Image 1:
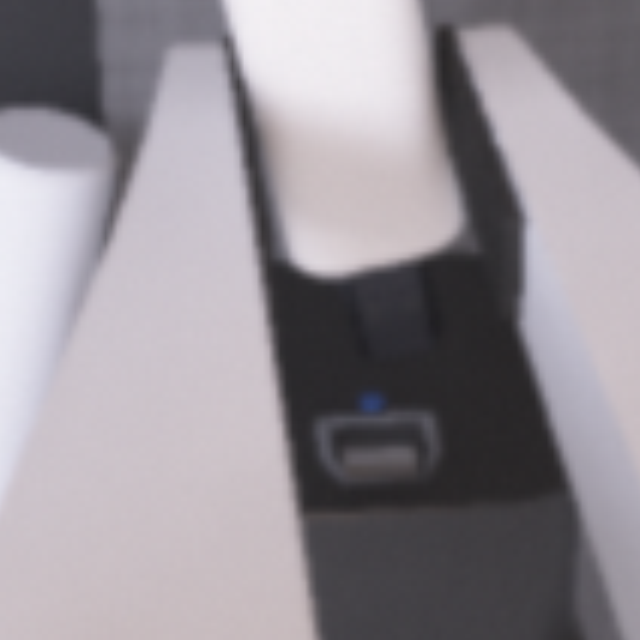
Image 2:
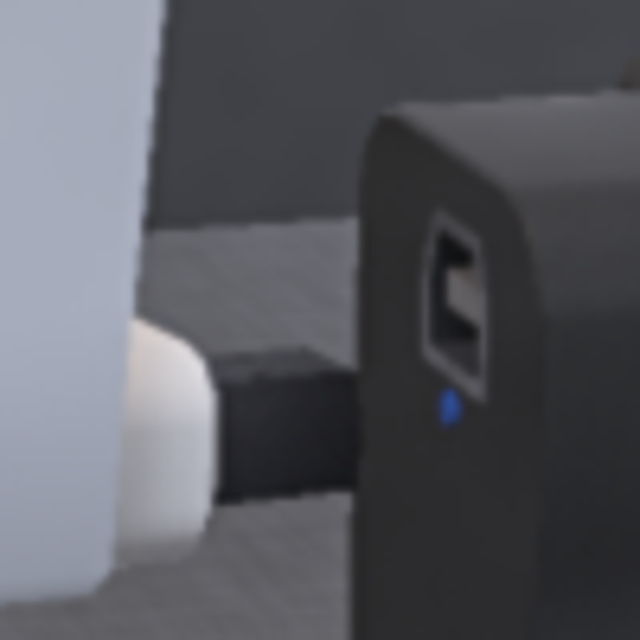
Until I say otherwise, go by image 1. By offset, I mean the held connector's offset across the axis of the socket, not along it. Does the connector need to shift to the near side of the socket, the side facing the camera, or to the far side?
near
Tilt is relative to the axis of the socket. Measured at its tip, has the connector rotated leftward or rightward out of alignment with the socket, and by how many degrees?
Rightward, 11°
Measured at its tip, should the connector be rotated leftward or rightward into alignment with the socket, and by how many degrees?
Leftward, 11°
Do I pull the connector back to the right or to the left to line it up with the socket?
left
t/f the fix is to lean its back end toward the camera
false
